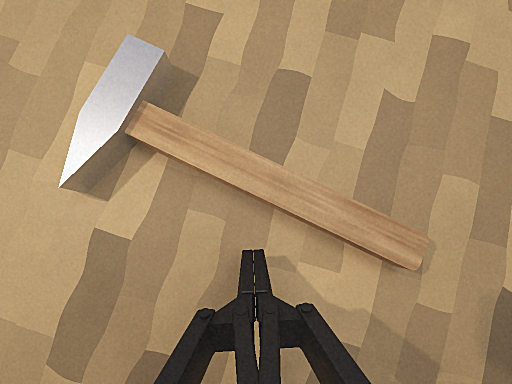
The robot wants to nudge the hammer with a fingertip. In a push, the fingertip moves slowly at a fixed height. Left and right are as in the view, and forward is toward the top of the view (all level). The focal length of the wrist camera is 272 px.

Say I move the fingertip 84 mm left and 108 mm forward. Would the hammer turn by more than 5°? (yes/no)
yes

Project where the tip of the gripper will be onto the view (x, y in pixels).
[121, 87]
